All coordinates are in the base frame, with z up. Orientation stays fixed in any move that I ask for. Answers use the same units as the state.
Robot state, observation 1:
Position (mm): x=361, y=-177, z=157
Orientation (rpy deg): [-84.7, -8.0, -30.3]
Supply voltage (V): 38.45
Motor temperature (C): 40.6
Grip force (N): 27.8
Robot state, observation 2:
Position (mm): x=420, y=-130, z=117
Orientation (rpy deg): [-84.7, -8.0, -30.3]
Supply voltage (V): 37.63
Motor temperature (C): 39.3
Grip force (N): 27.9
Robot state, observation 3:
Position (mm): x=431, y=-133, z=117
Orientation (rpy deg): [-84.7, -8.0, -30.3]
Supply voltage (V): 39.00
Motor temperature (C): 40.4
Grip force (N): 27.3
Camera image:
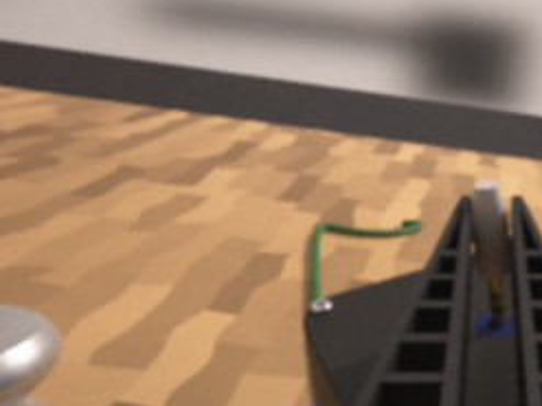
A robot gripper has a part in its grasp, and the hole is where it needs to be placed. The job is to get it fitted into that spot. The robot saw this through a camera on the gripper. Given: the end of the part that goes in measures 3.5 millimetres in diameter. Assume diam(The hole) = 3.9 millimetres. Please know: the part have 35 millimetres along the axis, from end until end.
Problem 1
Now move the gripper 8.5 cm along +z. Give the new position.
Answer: x=431, y=-133, z=202

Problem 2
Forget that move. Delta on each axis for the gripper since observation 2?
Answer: x=11, y=-3, z=0

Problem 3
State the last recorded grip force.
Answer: 27.3 N

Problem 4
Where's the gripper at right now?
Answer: x=431, y=-133, z=117
